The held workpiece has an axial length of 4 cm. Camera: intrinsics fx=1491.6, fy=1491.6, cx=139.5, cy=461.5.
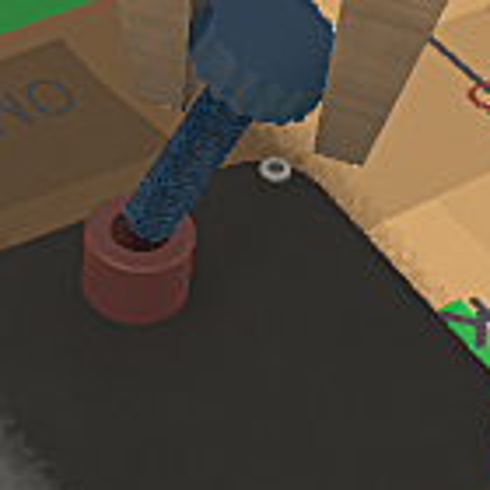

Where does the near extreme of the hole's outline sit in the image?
(138, 251)

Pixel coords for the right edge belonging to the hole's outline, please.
(170, 232)

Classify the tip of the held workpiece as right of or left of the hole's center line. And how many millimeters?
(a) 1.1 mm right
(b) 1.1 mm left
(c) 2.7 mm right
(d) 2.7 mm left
a

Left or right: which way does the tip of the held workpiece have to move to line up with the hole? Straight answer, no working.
left

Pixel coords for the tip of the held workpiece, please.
(148, 219)

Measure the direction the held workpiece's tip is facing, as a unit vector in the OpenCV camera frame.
[-0.40, 0.46, 0.80]

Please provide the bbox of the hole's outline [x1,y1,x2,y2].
[109, 208, 170, 252]

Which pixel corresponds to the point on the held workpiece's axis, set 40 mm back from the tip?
(277, 32)

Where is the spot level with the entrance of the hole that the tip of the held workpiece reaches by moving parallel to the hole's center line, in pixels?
(147, 232)

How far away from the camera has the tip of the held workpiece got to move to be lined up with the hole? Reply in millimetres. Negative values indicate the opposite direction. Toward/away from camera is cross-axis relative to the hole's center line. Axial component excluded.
0.3

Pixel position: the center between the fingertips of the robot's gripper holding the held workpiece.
(256, 117)

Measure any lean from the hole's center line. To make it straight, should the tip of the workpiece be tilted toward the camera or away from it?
The tip should be tilted 5° toward the camera.

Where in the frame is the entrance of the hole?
(140, 229)

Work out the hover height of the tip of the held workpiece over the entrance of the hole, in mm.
2.5 mm

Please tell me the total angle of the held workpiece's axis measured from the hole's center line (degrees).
21 degrees
